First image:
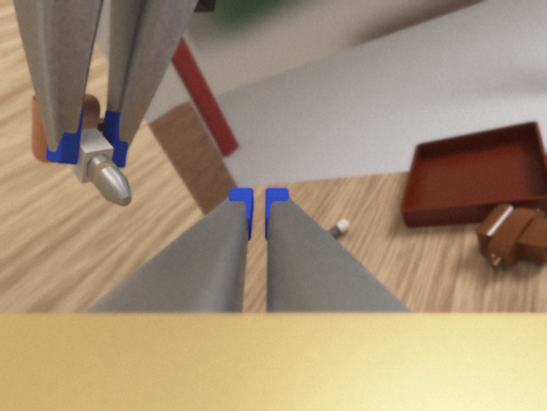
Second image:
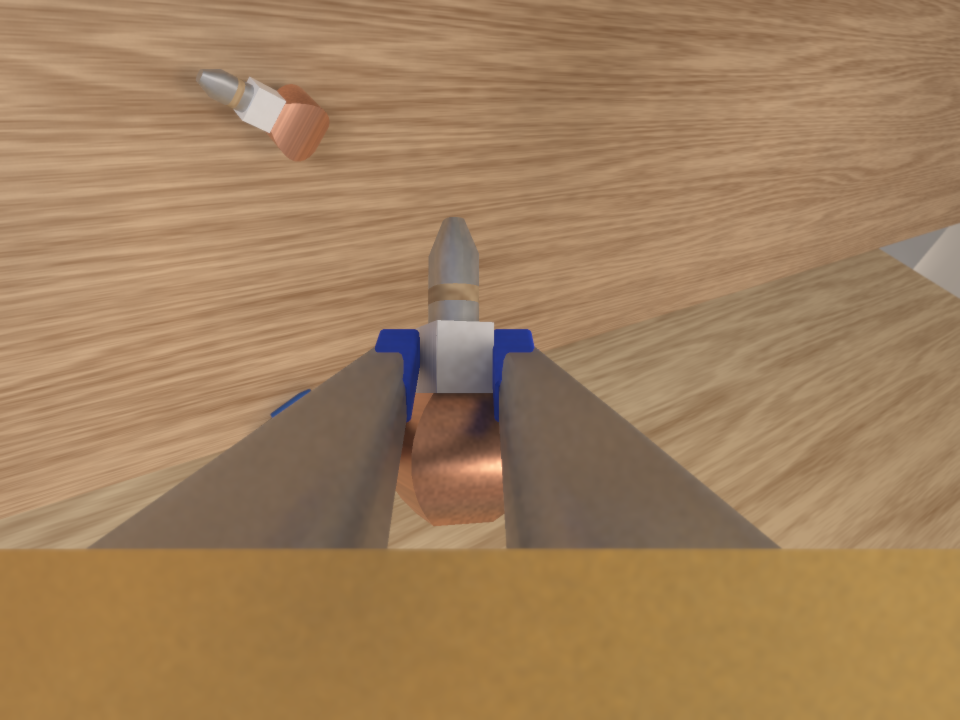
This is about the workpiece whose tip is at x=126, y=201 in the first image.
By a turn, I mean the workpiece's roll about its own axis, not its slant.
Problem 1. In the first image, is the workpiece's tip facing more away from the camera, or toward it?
toward
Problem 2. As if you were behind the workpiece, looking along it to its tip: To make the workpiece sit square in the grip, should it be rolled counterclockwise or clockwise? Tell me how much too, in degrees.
counterclockwise, 19°
